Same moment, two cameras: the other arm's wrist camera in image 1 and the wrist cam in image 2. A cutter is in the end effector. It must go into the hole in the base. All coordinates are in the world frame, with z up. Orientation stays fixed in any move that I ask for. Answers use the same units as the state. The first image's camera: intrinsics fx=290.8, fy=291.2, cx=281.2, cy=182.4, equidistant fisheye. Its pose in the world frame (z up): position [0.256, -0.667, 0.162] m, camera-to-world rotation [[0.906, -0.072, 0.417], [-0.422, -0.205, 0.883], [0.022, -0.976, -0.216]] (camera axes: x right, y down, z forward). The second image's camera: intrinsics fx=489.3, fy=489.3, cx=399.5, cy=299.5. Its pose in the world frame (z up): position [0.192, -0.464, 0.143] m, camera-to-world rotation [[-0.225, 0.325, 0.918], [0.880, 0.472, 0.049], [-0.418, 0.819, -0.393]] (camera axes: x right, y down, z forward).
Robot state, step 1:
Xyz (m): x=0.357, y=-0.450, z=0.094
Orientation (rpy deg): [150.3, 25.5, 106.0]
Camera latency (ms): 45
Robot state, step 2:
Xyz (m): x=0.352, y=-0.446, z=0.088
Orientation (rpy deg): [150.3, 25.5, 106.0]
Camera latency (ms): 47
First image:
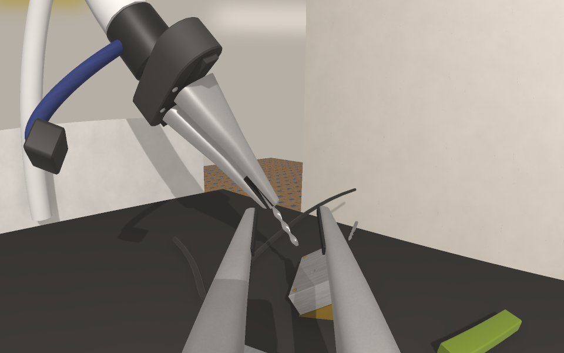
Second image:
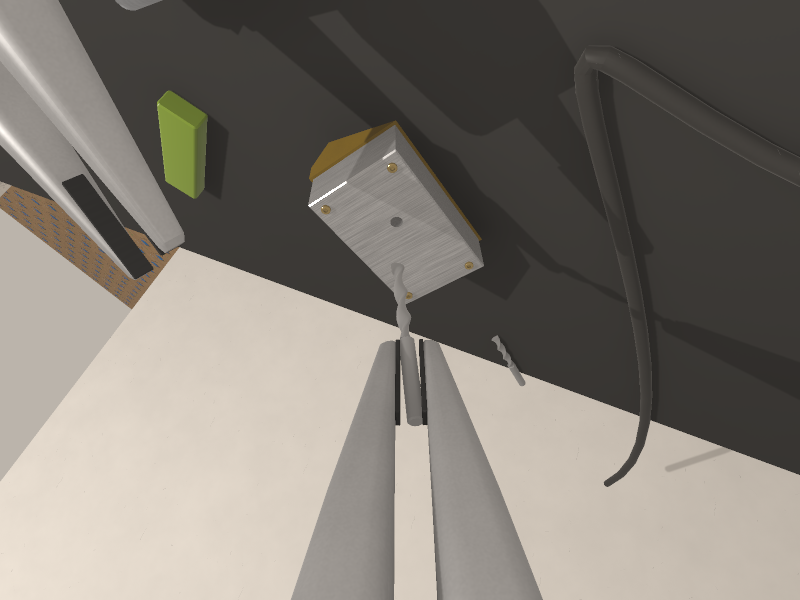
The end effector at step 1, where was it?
x=0.357, y=-0.450, z=0.094
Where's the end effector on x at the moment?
0.352 m
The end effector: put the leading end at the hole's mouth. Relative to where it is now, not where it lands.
x=0.012, y=-0.009, z=-0.025
